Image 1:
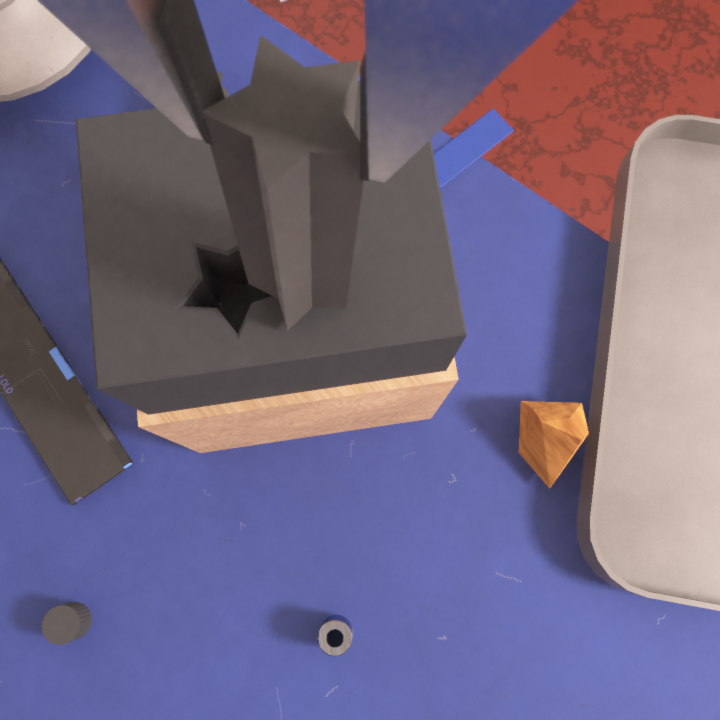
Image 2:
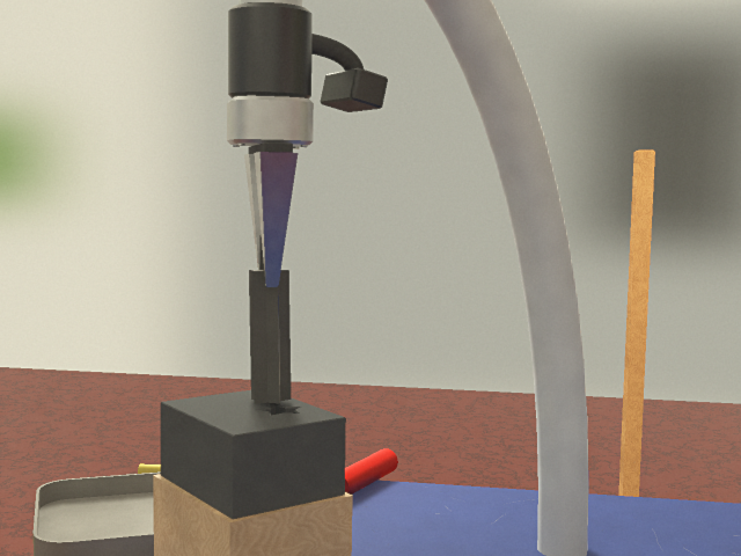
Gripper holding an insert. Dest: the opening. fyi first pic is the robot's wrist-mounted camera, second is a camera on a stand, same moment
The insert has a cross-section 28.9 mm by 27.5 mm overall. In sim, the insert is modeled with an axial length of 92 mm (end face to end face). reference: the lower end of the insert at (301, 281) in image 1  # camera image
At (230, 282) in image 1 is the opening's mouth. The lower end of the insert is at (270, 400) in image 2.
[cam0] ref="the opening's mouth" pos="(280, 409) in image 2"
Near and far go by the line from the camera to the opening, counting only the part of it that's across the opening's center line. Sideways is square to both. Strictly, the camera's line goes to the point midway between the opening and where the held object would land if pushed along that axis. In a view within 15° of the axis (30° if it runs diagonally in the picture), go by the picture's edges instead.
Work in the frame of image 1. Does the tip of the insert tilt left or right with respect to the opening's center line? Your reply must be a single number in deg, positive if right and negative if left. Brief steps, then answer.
Tip at (301, 281)
50 mm back along its center line: (297, 211)
If it were straight, that would be at (284, 211)
The difference has a component of 12.1 px right
At about 4.45 px/mm, that's 12.1 / 4.45 = 2.7 mm
Its back end leans asin(2.7 / 50) = 3° that way, so its tip points left
So: -3
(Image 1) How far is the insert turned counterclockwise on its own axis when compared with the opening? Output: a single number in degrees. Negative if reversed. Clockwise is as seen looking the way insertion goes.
-23
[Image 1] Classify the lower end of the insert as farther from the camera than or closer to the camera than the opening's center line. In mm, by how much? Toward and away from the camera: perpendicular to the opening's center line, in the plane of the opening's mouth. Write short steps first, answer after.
Image 1: tip at (301, 281), opening at (230, 282)
Image 2: tip at (270, 400), opening at (280, 409)
Let g be the gap along the axis, d the offset away from image 1's camera, and s the offset to the right in image 1
s ≈ 19.1 mm
In image 1 it looks -9.1 mm out along the axis: 0.35 g + 0.93 d - 0.12 s = -9.1
In image 2 it looks 6.4 mm out along the axis: 0.97 g - 0.17 d + 0.17 s = 6.4
Solving: g = 1.8 mm, d = -8.0 mm
So: 8.0 mm closer
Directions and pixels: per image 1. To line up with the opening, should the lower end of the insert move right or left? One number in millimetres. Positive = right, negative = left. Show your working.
Tip at (301, 281), opening at (230, 282)
Gap along the axis ≈ 1.9 mm
Pushed straight in, it lands at (302, 283)
Its miss has a component of 65.6 px right
Scale that way ≈ 3.43 px/mm
Offset = 65.6 / 3.43 = 19.1 mm
So: -19.1
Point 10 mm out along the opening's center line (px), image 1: (224, 270)
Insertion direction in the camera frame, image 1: [0.00, 0.21, 0.98]
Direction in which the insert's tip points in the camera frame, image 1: [-0.06, 0.21, 0.98]
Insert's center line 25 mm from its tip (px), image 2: (269, 365)
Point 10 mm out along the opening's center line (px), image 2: (280, 395)
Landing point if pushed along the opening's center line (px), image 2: (270, 403)
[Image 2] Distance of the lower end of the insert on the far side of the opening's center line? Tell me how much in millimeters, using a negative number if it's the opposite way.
19.4
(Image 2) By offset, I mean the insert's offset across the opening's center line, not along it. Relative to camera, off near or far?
Far
